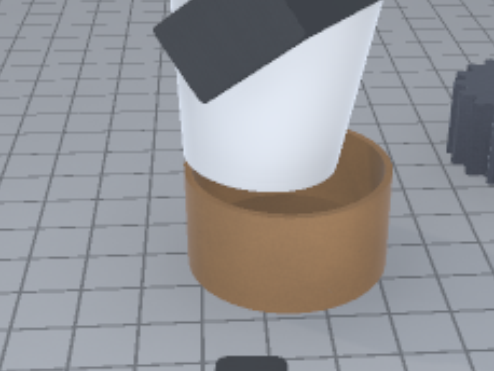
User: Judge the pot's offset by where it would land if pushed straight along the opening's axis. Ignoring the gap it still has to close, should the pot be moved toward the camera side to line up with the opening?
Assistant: Yes
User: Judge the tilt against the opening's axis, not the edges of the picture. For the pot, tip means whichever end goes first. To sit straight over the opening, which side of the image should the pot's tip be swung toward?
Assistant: Right
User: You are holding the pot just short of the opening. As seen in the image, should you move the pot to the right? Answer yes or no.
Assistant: Yes
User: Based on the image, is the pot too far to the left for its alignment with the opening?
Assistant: Yes
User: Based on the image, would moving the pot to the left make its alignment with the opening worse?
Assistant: Yes
